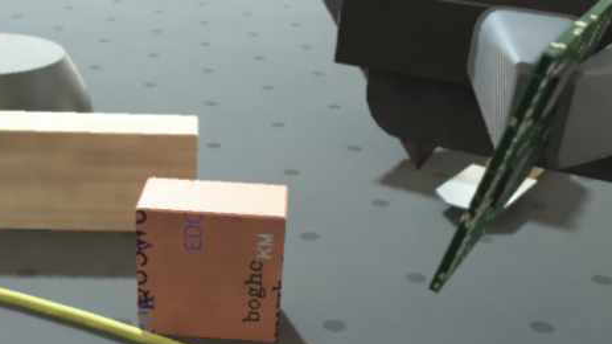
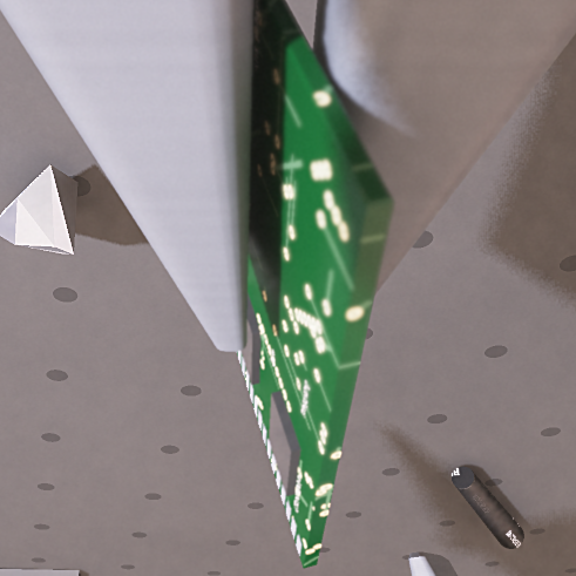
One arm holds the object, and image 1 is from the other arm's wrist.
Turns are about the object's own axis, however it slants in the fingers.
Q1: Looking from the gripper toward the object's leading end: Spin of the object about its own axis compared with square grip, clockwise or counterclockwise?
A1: Counterclockwise
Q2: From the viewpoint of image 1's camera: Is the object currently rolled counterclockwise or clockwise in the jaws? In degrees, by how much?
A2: 14 deg clockwise
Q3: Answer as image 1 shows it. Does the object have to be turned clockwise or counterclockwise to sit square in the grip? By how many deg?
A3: 14 deg counterclockwise
